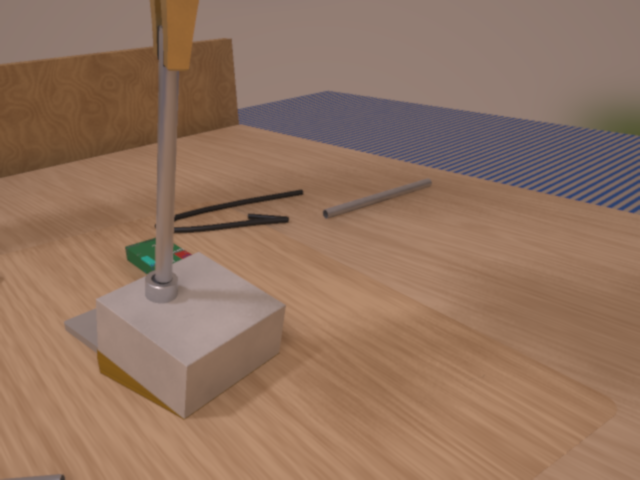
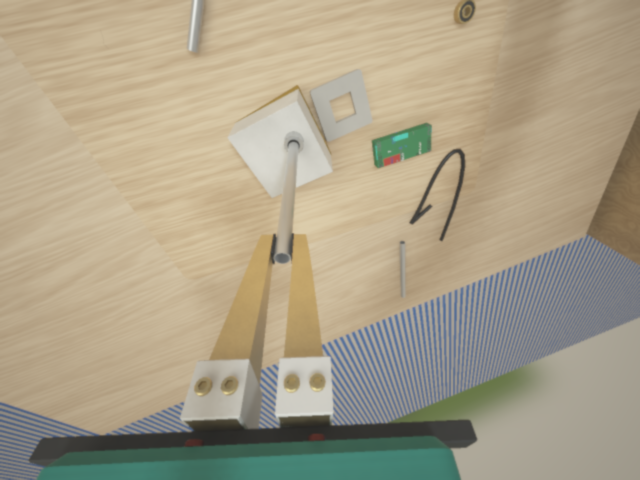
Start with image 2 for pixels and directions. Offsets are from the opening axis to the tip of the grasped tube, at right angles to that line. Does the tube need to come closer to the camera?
Yes.

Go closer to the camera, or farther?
Closer.

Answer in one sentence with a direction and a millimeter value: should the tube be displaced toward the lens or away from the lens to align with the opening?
It should be displaced 1.1 mm toward the lens.
